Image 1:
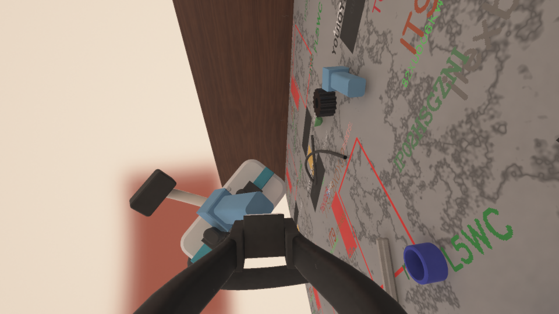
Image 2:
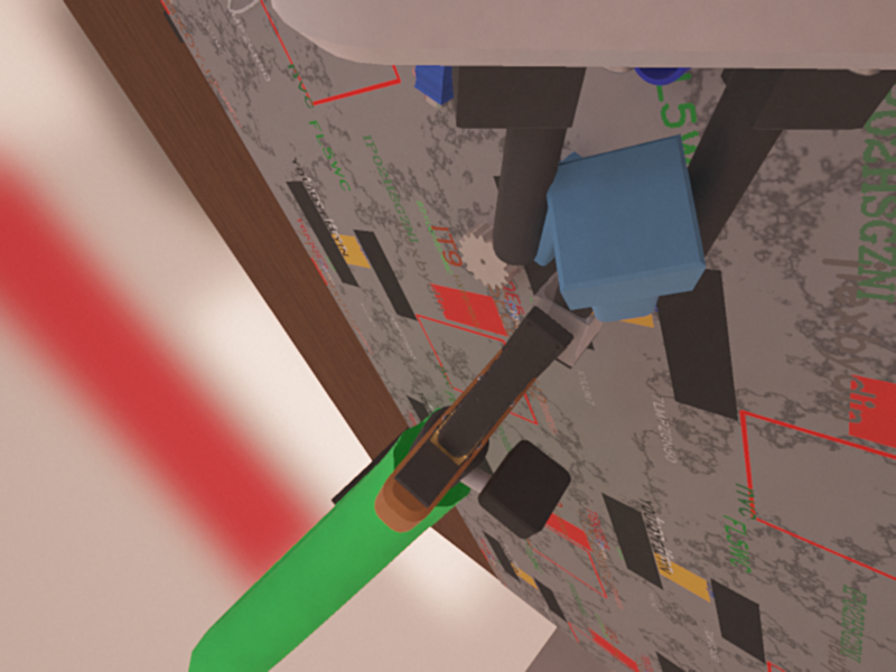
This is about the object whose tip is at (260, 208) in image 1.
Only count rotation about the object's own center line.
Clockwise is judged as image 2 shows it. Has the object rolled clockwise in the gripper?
No
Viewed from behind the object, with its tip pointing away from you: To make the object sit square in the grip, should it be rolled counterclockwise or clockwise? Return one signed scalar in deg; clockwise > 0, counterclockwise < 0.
5
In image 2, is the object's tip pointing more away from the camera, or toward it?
Away
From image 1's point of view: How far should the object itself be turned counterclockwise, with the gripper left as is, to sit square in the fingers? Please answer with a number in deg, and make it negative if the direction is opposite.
5
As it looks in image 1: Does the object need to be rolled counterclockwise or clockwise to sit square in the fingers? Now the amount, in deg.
Counterclockwise, 5°
